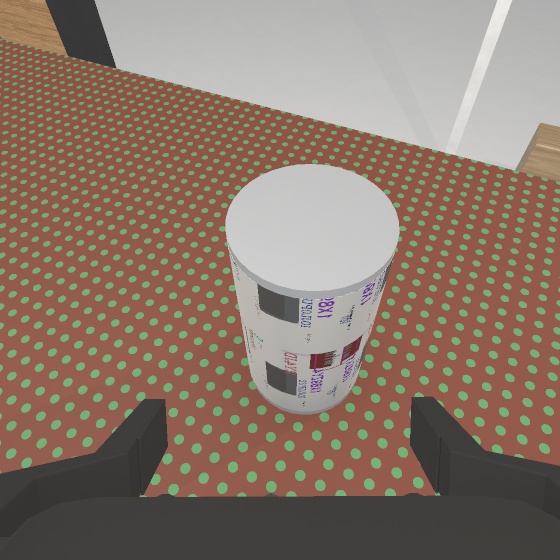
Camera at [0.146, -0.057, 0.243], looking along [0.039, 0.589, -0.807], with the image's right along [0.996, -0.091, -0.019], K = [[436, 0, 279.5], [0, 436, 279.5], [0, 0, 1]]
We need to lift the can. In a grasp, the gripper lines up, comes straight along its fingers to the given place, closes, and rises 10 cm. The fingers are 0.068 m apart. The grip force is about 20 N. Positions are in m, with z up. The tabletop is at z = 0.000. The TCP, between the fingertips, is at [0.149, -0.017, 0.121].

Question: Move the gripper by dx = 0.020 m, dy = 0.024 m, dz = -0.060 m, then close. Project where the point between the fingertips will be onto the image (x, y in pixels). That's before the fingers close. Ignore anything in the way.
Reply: [329, 407]

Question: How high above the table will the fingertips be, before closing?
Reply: 0.061 m

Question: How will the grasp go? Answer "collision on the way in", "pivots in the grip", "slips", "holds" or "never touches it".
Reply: never touches it

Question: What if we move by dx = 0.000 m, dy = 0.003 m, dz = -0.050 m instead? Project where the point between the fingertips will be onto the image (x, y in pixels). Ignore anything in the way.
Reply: [287, 456]

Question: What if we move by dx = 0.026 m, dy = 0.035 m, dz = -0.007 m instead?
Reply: [352, 320]

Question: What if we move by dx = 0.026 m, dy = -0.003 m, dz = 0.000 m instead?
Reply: [382, 422]
